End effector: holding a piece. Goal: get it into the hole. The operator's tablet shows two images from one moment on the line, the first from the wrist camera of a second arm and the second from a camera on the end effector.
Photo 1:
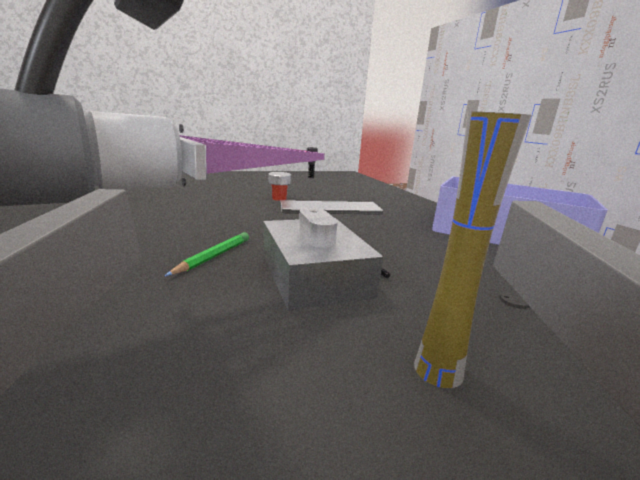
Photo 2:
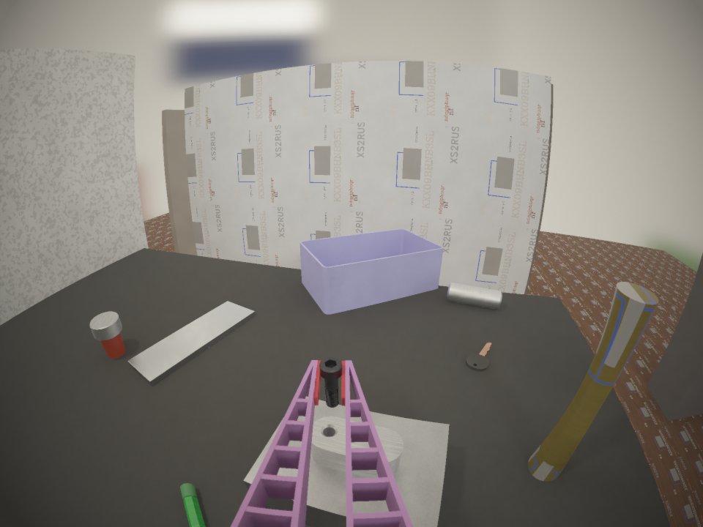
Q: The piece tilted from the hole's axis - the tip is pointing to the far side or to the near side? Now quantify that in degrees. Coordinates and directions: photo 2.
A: 1 degree to the far side
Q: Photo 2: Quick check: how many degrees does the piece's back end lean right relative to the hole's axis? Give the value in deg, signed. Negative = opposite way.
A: 0
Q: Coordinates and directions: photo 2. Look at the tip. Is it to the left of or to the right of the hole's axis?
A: Right
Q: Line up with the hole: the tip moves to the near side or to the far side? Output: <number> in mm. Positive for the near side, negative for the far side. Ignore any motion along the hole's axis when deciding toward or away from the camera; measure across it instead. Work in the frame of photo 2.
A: -7
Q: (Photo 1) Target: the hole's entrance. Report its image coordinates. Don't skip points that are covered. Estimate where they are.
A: [313, 210]
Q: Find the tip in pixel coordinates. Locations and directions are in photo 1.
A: [311, 177]
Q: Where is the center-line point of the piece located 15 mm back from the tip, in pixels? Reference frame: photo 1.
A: [311, 159]
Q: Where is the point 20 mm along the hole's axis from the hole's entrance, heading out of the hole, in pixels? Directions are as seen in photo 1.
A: [315, 188]
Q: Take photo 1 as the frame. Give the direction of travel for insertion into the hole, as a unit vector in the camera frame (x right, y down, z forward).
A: [-0.06, 0.93, 0.35]
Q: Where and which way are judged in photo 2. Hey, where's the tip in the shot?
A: [332, 403]
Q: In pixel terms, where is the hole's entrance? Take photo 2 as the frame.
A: [329, 430]
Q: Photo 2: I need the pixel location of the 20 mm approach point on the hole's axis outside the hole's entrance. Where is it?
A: [327, 406]
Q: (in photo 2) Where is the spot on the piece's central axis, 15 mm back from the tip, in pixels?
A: [331, 380]
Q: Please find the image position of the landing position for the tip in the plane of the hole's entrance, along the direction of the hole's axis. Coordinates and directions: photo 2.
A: [334, 440]
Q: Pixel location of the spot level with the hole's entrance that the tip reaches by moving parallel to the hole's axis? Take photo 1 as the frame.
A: [309, 212]
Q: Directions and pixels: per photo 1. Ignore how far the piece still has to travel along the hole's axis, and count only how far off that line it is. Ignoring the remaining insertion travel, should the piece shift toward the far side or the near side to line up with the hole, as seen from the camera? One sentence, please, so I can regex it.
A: It should shift toward the far side.
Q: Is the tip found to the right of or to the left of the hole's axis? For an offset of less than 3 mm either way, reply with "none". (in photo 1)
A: Left
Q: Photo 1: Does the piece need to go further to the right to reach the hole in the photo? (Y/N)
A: Y
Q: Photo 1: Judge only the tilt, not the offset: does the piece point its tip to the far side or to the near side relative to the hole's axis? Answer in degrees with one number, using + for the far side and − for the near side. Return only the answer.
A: 0
